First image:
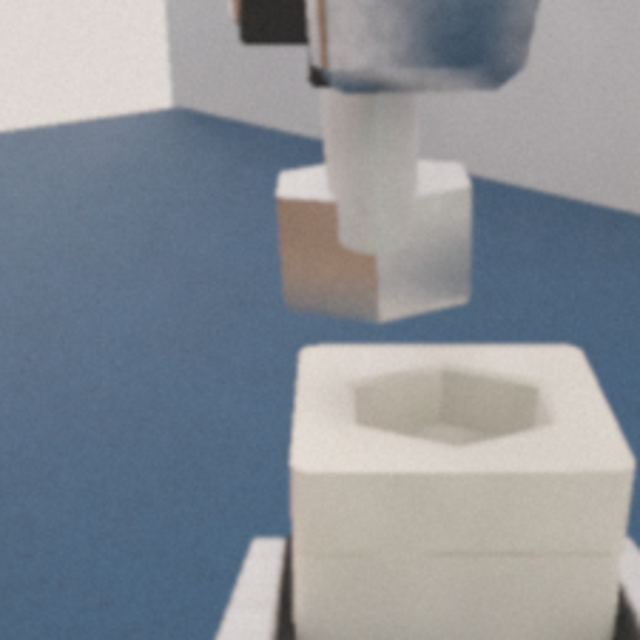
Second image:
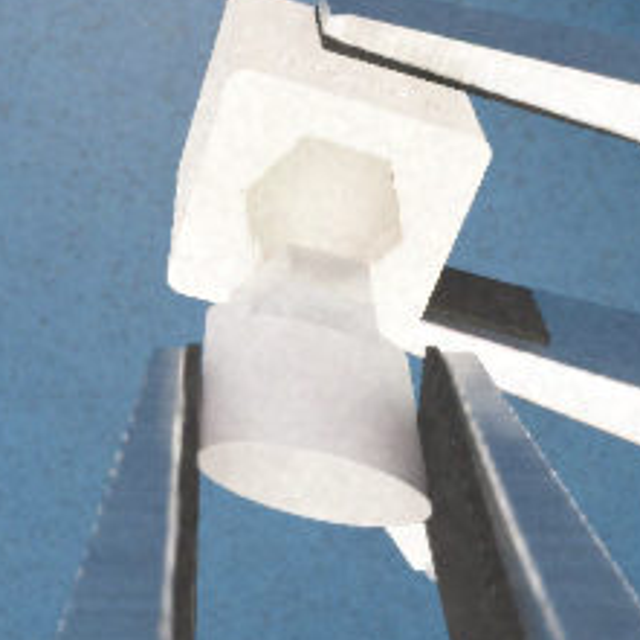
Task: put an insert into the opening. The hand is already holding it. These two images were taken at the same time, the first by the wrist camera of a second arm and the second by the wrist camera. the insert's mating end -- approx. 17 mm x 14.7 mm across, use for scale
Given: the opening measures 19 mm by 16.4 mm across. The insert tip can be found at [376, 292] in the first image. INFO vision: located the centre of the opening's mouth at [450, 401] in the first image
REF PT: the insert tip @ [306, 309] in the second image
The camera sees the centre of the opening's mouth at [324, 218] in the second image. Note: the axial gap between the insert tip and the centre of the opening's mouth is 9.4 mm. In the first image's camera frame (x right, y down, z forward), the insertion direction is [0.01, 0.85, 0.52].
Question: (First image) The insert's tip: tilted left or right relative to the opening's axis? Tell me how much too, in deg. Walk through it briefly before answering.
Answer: Tip at [376, 292]
10 mm back along its center line: [371, 164]
If it were straight, that would be at [377, 164]
The difference has a component of 5.9 px left
At about 12.81 px/mm, that's 5.9 / 12.81 = 0.5 mm
Its back end leans asin(0.5 / 10) = 3° that way, so its tip points right
=> 3° right
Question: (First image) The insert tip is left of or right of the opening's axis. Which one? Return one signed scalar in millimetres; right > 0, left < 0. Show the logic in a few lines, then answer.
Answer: Tip at [376, 292], opening at [450, 401]
Gap along the axis ≈ 9.4 mm
Pushed straight in, it lands at [375, 400]
Its miss has a component of 75.4 px left
Scale that way ≈ 11.64 px/mm
Offset = 75.4 / 11.64 = 6.5 mm
=> -6.5
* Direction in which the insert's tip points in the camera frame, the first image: [0.05, 0.85, 0.52]
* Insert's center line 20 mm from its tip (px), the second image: [311, 418]
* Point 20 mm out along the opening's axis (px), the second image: [335, 304]
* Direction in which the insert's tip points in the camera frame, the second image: [0.04, -0.61, 0.79]
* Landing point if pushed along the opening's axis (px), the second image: [302, 269]
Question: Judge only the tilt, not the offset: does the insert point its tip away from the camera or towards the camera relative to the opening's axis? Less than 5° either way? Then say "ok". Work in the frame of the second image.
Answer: ok
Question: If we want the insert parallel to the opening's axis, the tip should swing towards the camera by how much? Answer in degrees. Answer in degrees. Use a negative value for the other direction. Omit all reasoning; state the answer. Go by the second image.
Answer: -2
